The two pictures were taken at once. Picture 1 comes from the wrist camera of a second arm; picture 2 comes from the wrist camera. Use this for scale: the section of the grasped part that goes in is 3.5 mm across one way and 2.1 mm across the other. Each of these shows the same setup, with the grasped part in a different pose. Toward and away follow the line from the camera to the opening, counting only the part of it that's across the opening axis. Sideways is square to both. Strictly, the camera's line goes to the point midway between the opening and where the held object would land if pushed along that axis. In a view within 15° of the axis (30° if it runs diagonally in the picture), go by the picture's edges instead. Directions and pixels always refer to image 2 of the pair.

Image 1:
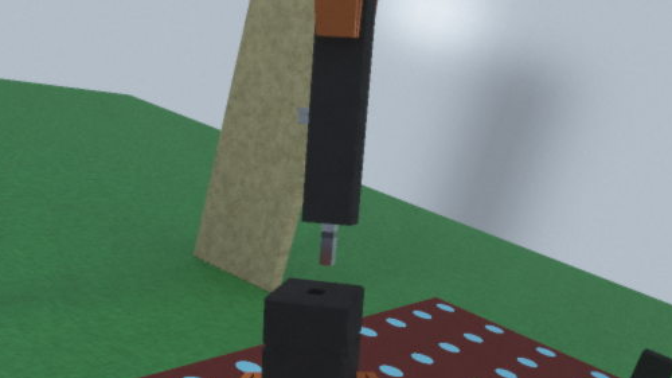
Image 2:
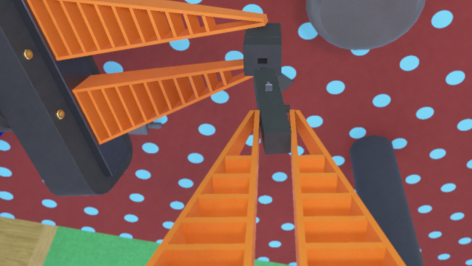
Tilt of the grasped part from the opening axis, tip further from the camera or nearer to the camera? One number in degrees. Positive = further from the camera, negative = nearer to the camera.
1
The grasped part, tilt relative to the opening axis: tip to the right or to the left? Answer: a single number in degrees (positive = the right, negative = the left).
-7

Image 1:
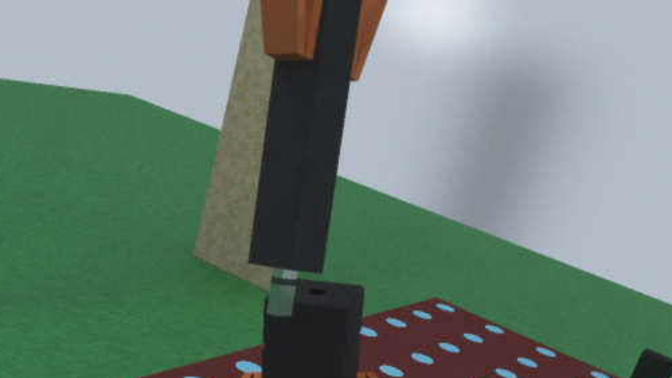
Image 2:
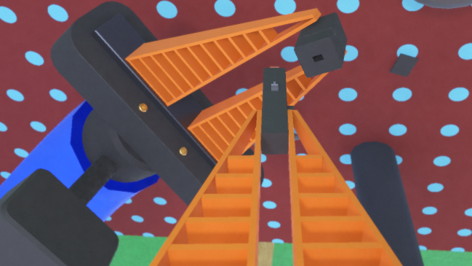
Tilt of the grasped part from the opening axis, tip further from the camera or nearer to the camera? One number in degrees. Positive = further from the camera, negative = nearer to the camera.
6
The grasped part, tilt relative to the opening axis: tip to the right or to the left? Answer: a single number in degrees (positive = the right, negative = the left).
-11
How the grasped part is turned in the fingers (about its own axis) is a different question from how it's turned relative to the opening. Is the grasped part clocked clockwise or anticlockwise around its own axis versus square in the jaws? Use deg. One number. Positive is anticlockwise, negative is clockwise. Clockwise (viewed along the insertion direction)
0
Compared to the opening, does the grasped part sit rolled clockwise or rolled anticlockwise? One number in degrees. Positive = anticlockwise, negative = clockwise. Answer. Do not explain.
-24

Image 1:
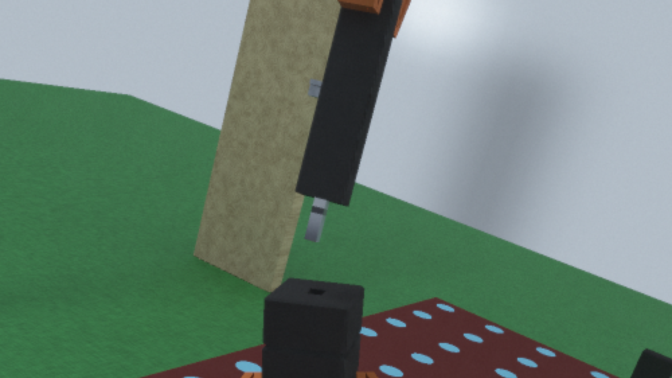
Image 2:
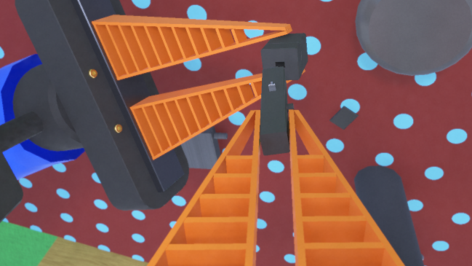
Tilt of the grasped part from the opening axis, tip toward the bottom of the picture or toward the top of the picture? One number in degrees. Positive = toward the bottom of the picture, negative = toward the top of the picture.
-8
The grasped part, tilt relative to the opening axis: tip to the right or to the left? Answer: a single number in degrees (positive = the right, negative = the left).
-12

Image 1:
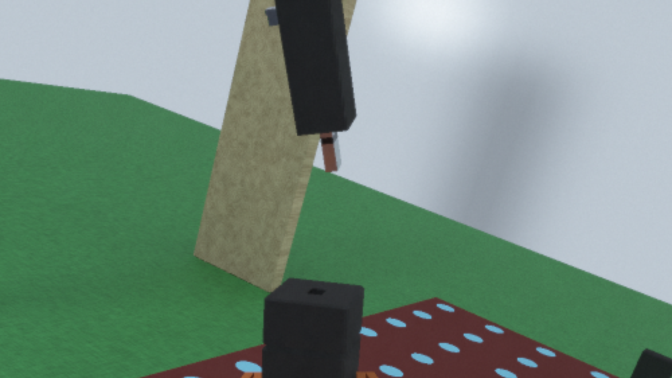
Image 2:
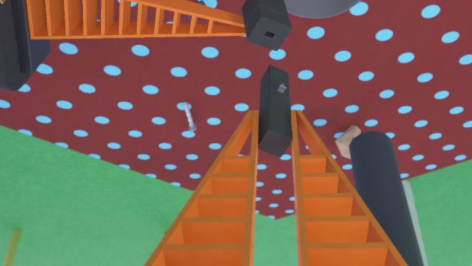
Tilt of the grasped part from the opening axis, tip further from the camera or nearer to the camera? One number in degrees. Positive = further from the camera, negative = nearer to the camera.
16
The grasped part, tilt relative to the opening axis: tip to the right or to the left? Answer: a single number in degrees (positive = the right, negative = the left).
5

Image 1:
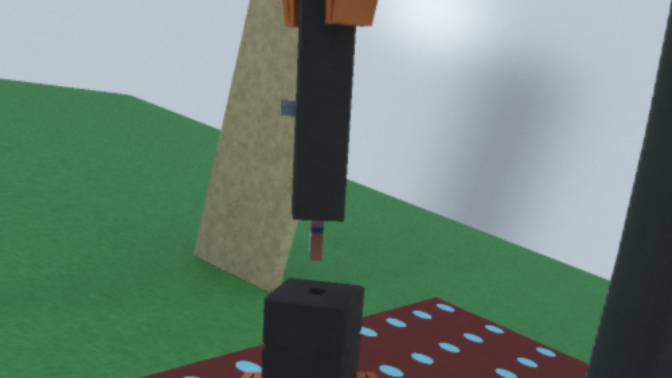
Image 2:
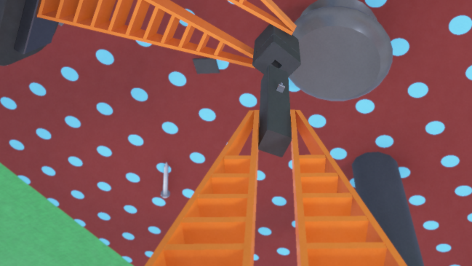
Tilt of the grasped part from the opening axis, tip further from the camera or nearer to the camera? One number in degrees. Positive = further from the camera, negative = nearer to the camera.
0
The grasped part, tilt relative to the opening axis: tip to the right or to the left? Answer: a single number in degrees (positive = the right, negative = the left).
0

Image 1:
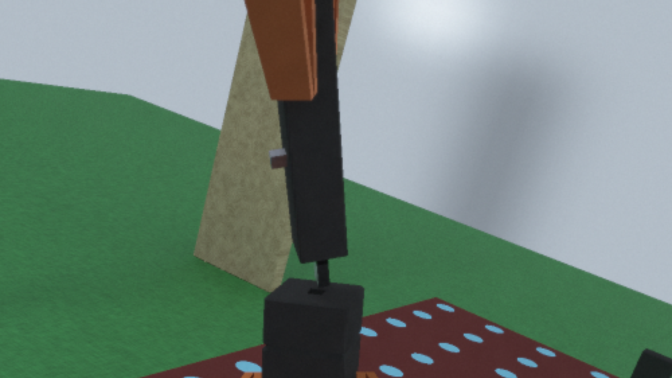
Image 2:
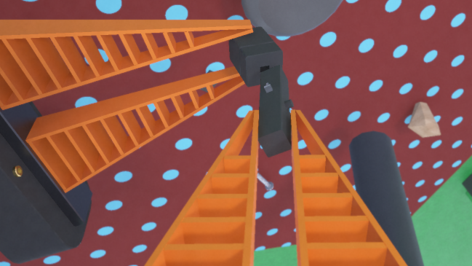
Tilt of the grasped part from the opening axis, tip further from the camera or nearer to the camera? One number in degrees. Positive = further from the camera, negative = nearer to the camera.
14
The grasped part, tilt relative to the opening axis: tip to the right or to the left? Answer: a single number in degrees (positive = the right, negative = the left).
16
